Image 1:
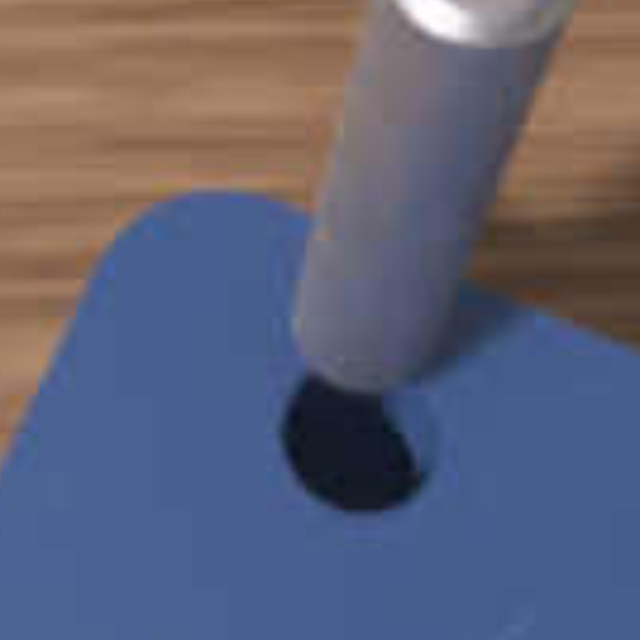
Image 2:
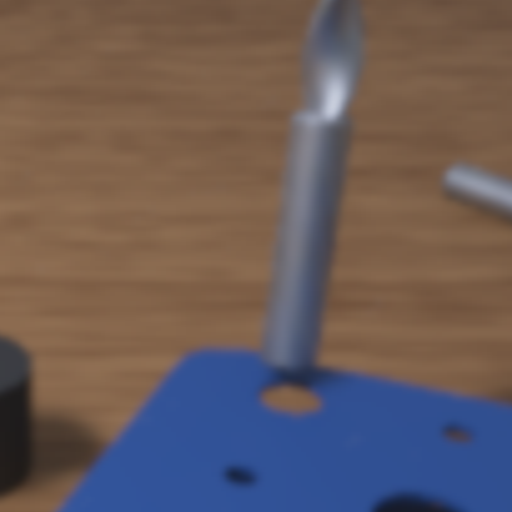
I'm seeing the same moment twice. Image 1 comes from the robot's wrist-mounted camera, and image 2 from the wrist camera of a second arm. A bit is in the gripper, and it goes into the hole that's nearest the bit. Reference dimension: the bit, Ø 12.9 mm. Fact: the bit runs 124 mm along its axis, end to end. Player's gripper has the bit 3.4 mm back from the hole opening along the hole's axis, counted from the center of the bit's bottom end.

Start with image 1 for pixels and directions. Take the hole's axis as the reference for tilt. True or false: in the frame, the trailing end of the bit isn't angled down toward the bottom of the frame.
True
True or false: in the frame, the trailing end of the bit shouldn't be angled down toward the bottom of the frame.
False
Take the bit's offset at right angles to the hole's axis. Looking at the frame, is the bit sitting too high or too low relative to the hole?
Too high
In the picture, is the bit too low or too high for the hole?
It's too high in the picture.
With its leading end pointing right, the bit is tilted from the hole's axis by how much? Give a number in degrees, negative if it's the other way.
-2.8
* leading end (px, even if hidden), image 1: (361, 331)
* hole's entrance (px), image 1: (363, 433)
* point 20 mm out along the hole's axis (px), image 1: (389, 378)
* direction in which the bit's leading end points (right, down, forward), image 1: [-0.05, 0.51, 0.86]
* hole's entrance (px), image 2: (291, 396)
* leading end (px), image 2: (287, 364)
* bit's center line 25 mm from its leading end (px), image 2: (303, 256)
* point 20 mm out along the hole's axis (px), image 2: (302, 315)
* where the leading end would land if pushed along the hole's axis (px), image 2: (285, 378)
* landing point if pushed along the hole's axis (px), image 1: (357, 341)
